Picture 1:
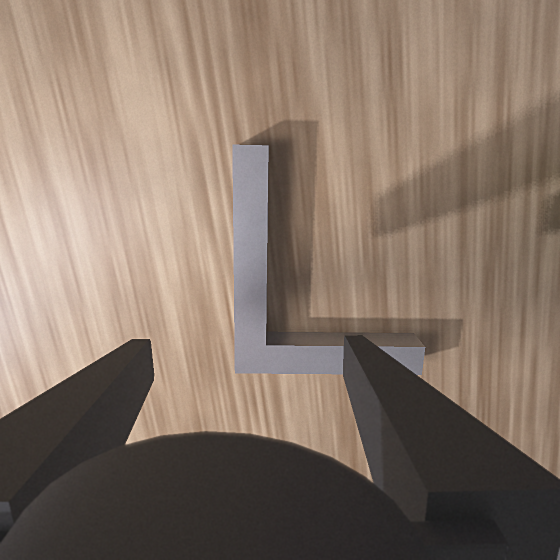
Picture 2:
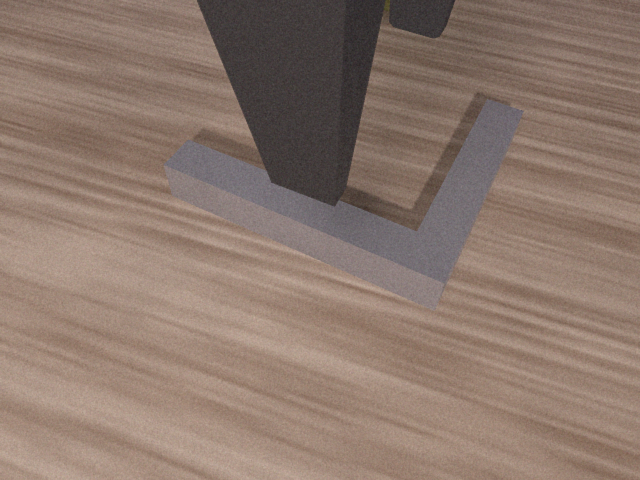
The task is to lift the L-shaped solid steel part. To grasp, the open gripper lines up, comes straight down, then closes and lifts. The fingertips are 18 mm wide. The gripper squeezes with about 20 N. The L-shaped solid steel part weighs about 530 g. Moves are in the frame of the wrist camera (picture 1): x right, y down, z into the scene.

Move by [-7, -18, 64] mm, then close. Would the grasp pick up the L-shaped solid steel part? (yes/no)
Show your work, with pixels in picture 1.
Open fingertips: [176, 304] and [313, 302]
Their height above the table: 11 mm
Way in: clear.
The fingers overlap it by 8 mm from their tips.
Width at the pads: 17 mm
Once gripped, the pads press on it head-on.
Weight: about 530 g
Center of mass: [290, 302], 21 mm horizontally from the middle of where it's gripped
The pads can hold that.
Answer: yes

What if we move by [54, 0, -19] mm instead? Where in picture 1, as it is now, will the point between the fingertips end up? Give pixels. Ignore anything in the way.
[398, 366]

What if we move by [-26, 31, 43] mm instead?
[202, 403]

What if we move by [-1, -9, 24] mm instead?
[249, 325]

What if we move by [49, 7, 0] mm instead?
[372, 374]
